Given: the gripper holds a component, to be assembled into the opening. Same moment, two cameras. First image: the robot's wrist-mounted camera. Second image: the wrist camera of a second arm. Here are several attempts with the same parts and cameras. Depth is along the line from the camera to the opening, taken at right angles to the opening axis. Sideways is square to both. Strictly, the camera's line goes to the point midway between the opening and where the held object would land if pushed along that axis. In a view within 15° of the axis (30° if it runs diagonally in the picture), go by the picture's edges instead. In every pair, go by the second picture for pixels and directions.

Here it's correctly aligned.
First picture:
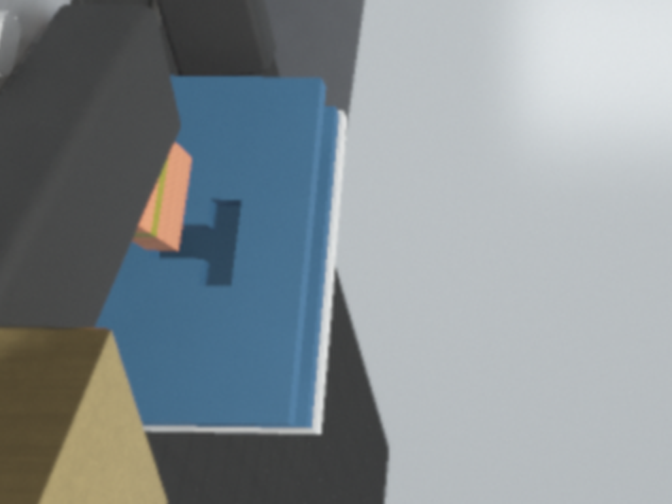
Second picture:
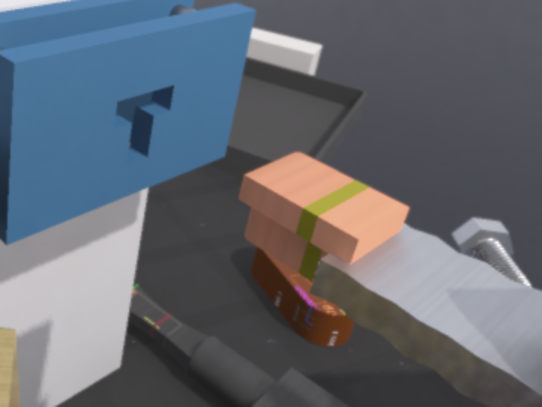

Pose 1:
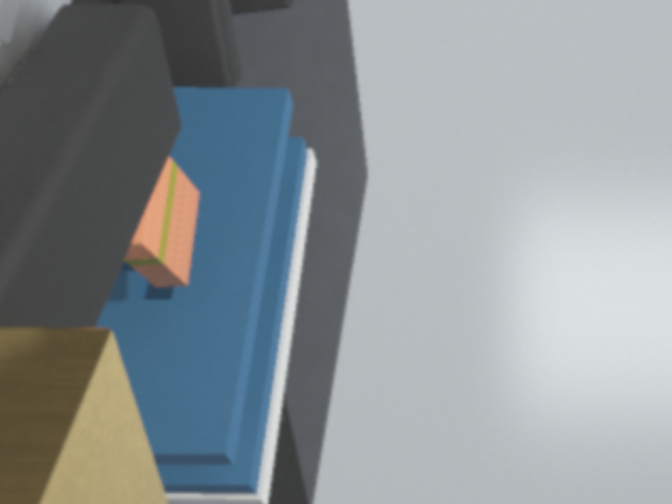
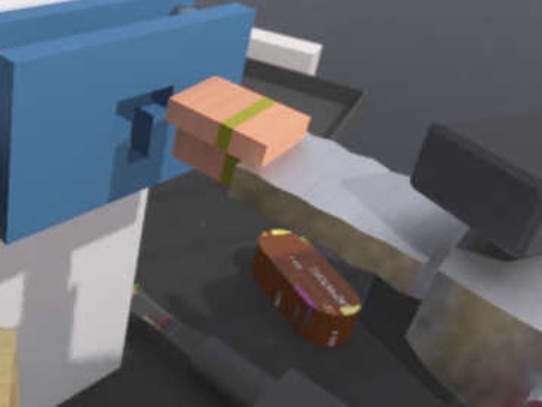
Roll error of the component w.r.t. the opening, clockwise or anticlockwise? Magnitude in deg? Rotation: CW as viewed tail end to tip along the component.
2 degrees anticlockwise
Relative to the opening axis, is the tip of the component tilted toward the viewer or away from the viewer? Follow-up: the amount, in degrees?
7 degrees toward
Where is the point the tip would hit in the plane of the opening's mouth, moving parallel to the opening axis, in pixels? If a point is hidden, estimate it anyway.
[153, 102]
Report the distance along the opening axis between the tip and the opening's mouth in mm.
8.7 mm

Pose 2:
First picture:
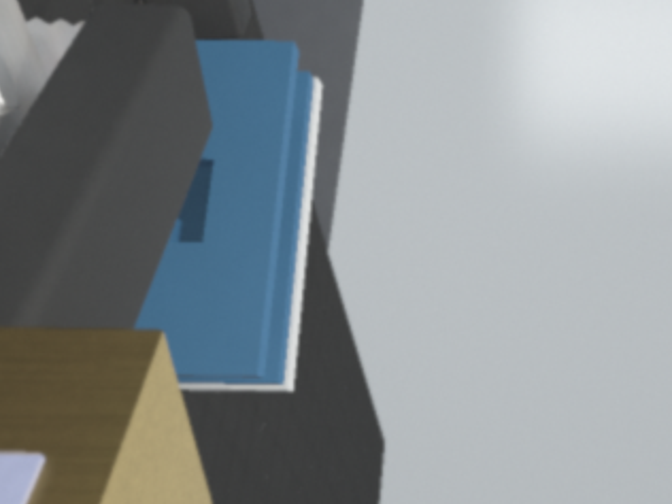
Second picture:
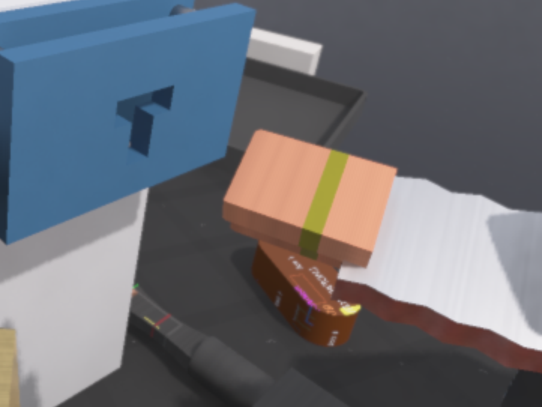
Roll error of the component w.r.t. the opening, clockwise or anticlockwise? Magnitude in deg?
24 degrees anticlockwise
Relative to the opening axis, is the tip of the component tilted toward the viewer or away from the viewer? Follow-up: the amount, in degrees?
18 degrees toward
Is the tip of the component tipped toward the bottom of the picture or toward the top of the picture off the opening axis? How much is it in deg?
13 degrees down
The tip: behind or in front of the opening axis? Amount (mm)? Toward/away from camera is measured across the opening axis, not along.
12.0 mm in front
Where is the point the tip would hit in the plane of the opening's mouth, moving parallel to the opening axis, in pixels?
[106, 113]
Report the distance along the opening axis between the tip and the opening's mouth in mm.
31.2 mm

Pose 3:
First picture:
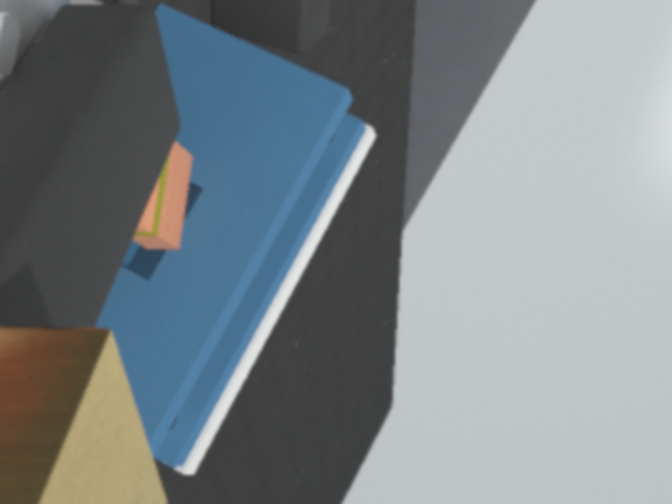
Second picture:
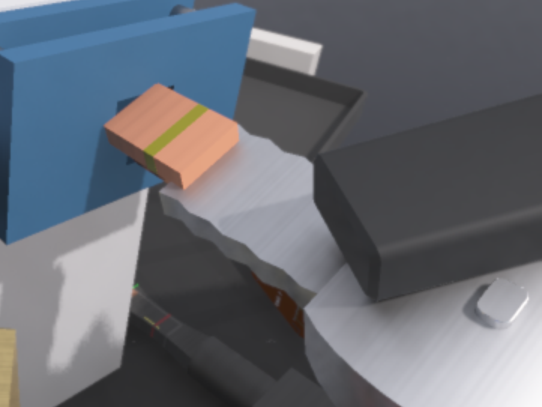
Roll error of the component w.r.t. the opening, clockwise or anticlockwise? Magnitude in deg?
24 degrees anticlockwise
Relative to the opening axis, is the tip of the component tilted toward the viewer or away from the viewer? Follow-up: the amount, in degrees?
0 degrees
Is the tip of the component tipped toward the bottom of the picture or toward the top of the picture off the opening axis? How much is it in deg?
0 degrees
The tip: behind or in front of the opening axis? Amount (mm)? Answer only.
1.5 mm in front
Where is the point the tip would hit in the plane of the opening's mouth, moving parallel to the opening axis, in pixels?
[135, 129]
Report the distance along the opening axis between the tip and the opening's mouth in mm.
0.1 mm

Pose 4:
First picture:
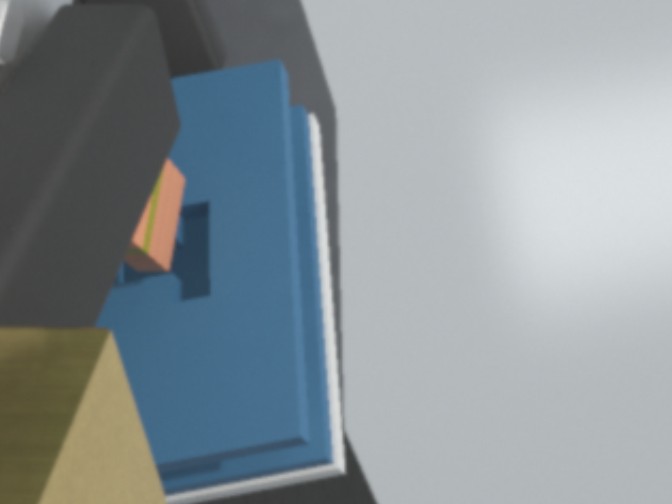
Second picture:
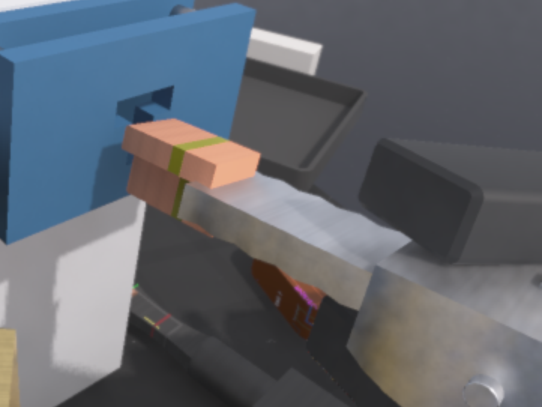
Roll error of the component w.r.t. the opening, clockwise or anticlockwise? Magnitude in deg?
11 degrees clockwise
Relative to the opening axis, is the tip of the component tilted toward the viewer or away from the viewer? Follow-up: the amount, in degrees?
3 degrees toward
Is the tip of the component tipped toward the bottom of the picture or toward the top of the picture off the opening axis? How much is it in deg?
6 degrees down
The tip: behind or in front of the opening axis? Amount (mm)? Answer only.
1.6 mm in front
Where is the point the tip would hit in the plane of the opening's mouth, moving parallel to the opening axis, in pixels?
[125, 145]
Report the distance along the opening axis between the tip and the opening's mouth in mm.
4.6 mm
